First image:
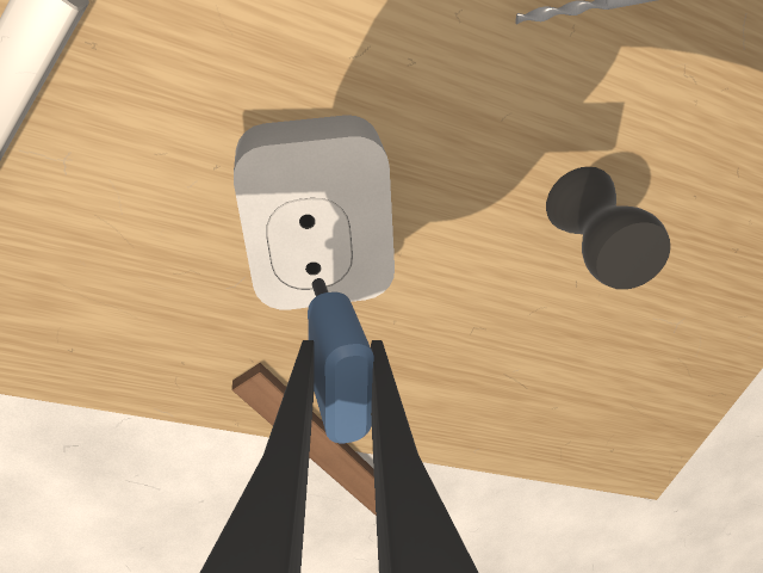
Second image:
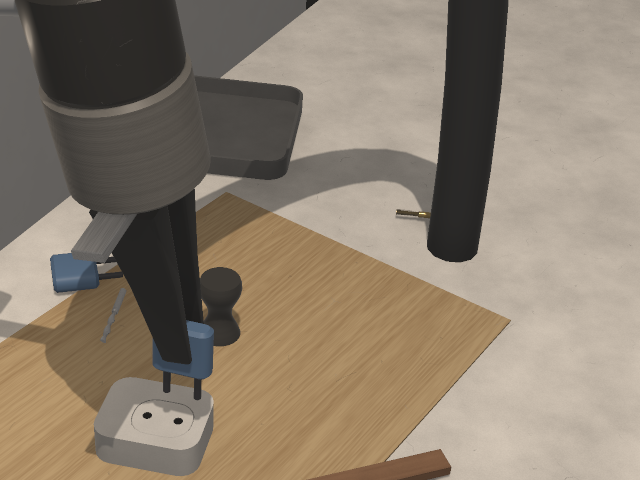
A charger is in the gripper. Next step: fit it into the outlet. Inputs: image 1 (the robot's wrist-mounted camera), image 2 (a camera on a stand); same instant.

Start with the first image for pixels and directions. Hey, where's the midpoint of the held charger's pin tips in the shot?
[318, 307]
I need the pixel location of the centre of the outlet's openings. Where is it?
[310, 245]
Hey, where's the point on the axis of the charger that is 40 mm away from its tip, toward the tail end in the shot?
[344, 380]
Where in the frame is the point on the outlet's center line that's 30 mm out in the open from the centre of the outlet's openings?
[315, 291]
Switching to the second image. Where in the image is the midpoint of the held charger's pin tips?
[182, 394]
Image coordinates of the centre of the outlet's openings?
[162, 418]
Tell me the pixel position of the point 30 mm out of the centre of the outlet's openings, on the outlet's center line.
[161, 380]
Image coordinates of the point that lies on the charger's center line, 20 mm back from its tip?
[182, 366]
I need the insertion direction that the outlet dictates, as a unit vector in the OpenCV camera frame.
[-0.06, 0.81, 0.58]
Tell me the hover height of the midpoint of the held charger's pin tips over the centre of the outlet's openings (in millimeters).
22 mm
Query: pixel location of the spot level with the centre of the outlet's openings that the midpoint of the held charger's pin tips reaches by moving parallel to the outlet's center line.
[182, 421]
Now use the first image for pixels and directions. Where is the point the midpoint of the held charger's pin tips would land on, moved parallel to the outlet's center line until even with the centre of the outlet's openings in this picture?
[314, 274]
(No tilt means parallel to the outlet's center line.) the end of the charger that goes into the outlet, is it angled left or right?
left
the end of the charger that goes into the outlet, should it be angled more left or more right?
right
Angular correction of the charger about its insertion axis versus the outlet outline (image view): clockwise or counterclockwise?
counterclockwise
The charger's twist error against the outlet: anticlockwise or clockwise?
The twist error is clockwise.
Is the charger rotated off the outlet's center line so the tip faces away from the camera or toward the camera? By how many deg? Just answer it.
away, 0.8 degrees
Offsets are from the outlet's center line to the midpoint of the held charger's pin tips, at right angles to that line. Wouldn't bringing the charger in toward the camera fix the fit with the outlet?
Yes
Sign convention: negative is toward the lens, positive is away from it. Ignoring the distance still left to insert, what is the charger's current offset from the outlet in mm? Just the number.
12
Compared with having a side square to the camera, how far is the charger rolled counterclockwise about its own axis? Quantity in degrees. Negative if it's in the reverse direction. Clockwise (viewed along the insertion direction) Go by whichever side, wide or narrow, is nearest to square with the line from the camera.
-15.3
